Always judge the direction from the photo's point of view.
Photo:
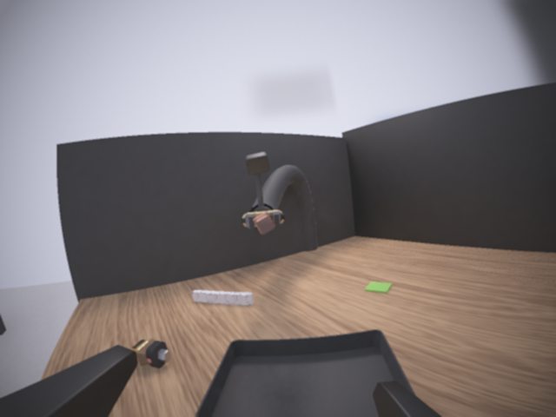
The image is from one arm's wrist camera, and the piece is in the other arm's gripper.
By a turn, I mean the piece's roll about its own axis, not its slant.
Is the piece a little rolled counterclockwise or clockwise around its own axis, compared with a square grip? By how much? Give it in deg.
counterclockwise, 24.9 degrees

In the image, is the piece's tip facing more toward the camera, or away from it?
toward

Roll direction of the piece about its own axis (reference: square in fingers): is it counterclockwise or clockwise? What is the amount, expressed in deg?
counterclockwise, 24.9 degrees
